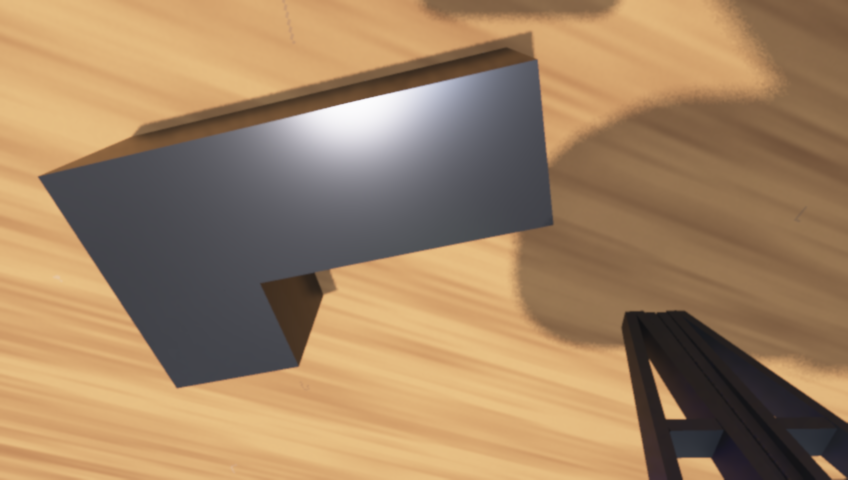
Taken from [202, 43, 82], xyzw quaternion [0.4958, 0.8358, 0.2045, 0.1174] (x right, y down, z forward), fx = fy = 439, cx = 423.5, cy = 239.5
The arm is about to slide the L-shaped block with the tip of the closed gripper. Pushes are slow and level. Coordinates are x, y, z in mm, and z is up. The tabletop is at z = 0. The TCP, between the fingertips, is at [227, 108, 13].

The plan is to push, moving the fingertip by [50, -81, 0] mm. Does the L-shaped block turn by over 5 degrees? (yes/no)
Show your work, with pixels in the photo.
The push goes from [652, 319] to [168, 340].
In the photo, it goes mostly left.
The center of mass is at [301, 204]. Projected to the push's height, it's at [298, 209].
The push's line passes below the center of mass.
Pushing left, below the center of mass, turns it clockwise.
Answer: yes

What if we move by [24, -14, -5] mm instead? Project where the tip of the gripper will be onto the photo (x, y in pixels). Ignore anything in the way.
[517, 359]
